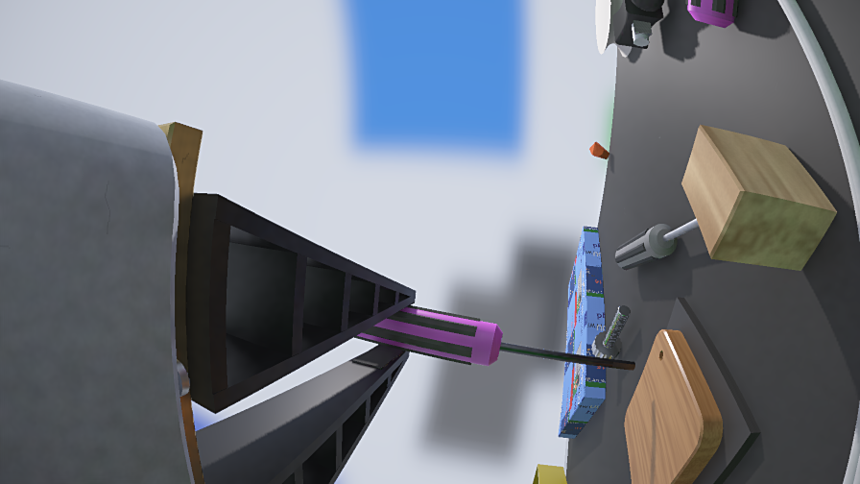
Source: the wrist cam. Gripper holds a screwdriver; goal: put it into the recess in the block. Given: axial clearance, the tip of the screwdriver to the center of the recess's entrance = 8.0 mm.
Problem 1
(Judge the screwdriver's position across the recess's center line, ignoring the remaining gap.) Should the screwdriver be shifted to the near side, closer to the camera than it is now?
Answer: Yes
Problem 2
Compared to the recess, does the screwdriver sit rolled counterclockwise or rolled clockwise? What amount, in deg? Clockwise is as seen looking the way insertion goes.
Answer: Can't tell exactly from this view: somewhere between 40° clockwise and 12° counterclockwise. A closer look or another angle would help.
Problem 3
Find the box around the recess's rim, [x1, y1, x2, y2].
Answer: [659, 350, 663, 361]
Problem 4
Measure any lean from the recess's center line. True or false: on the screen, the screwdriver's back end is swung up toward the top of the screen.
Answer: True
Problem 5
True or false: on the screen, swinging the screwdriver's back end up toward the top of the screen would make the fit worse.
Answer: True
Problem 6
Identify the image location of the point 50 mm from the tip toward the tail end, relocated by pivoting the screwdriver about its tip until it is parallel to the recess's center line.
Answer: (514, 353)
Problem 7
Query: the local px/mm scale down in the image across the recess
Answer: 2.6
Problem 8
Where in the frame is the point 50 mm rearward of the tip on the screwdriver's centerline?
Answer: (515, 349)
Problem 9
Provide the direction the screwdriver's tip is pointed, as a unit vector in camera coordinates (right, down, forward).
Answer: [0.96, 0.15, -0.25]
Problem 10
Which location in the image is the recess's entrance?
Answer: (661, 355)
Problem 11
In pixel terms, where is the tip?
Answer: (634, 366)
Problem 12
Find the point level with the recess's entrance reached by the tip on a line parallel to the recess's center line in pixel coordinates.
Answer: (651, 367)
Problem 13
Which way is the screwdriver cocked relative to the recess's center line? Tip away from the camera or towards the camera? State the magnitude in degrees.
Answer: away, 1°
